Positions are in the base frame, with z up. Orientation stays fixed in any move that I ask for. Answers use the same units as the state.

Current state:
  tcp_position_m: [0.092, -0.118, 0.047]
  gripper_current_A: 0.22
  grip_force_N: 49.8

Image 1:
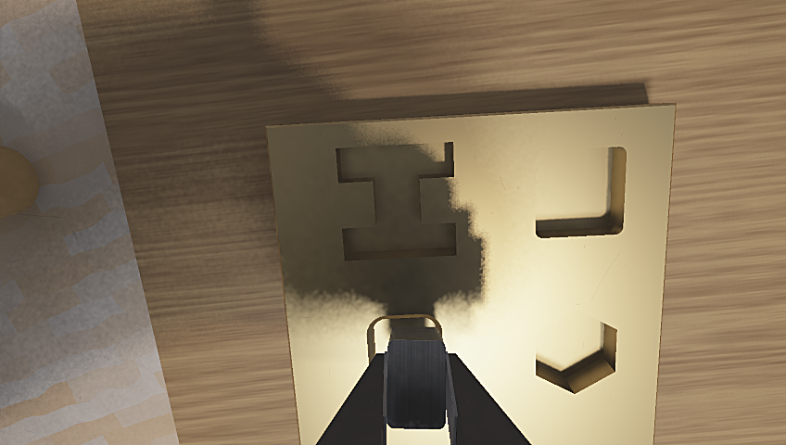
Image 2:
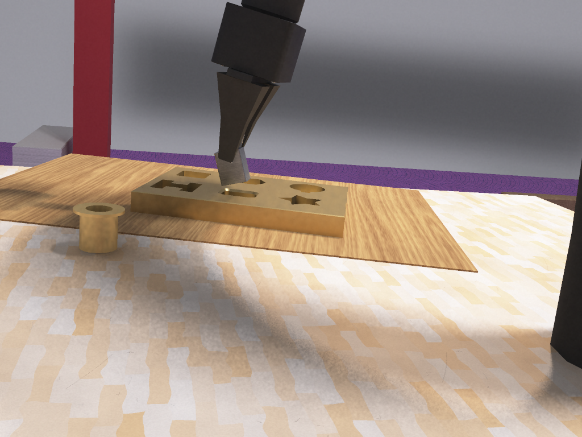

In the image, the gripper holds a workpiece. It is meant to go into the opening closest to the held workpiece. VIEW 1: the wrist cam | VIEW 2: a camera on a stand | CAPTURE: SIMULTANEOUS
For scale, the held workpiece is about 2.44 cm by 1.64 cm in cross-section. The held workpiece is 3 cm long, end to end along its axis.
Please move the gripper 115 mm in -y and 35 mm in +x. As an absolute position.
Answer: [0.127, -0.233, 0.047]

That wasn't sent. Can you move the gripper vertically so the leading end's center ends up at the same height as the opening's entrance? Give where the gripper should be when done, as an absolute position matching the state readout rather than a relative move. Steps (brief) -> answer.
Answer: Now at [0.092, -0.118, 0.047]
Move by [0.000, 0.000, -0.009]
x: 0.092 + 0.000 = 0.092
y: -0.118 + 0.000 = -0.118
z: 0.047 - 0.009 = 0.038
=> [0.092, -0.118, 0.038]
